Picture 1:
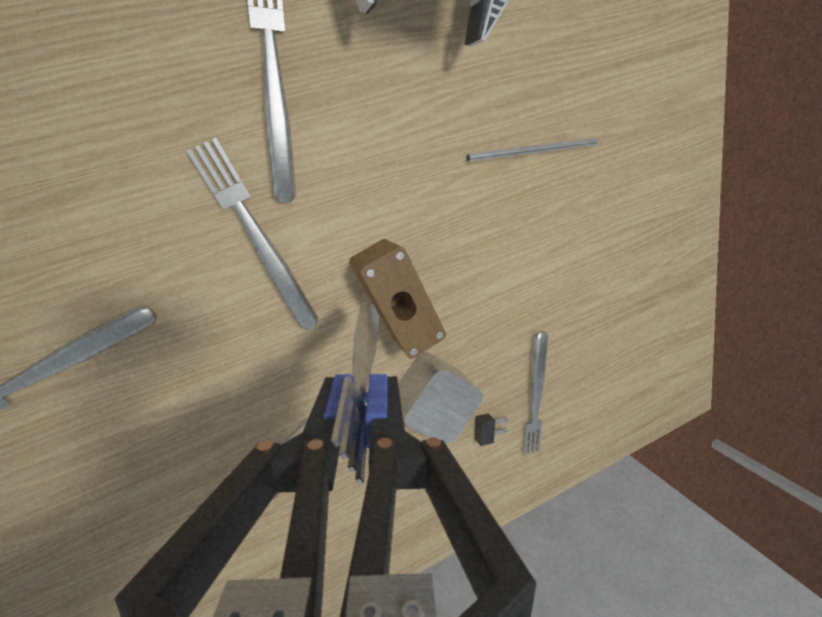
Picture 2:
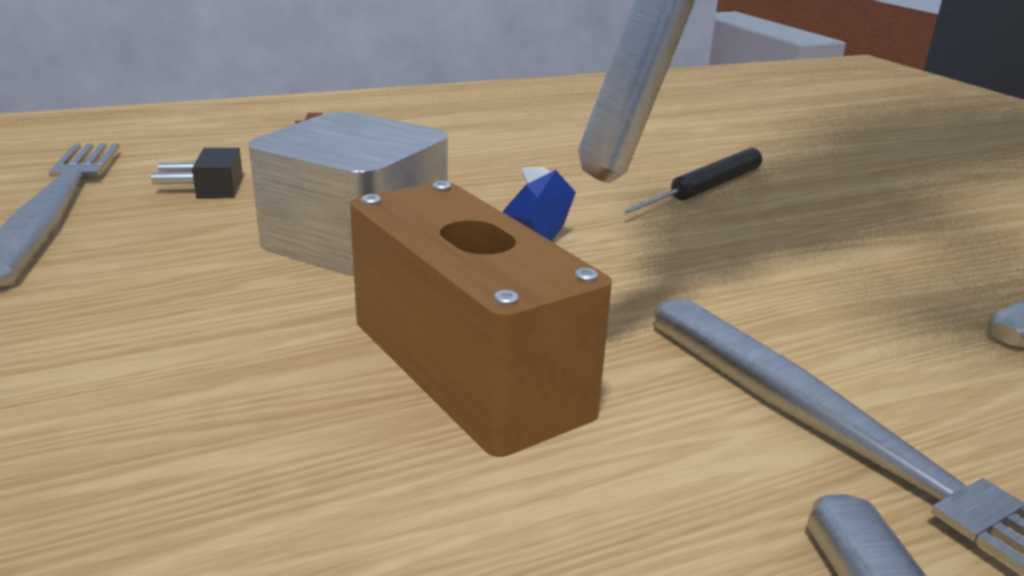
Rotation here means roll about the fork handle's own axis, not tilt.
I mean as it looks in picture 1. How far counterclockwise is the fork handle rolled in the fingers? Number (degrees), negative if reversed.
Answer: +24
